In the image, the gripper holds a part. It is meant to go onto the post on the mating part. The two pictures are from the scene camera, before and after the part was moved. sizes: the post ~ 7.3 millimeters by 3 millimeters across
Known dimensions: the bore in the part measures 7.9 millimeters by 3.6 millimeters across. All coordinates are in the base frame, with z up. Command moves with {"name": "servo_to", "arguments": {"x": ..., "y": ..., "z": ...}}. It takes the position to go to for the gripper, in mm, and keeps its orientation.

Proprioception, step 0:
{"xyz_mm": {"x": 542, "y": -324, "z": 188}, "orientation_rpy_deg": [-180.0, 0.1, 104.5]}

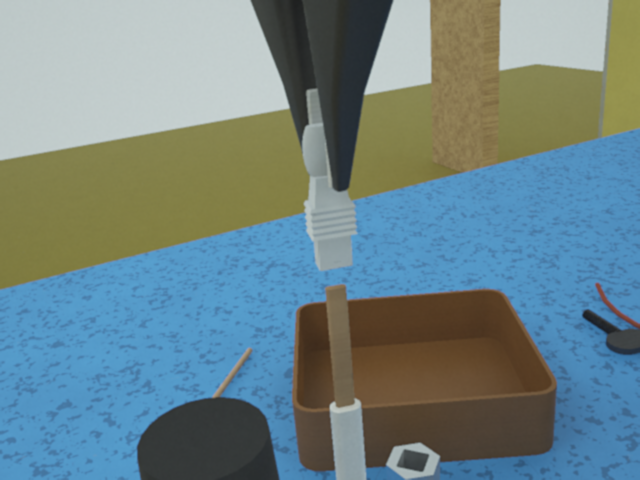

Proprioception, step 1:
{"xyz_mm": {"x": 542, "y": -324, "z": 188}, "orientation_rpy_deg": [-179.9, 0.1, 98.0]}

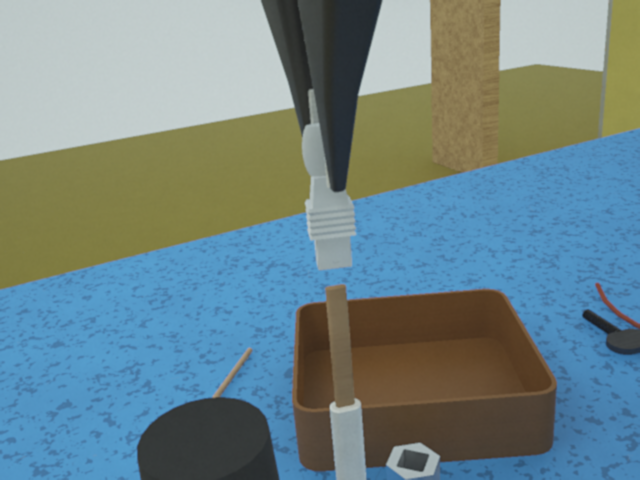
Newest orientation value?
[-179.9, 0.1, 98.0]
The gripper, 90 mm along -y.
{"name": "servo_to", "arguments": {"x": 542, "y": -414, "z": 188}}
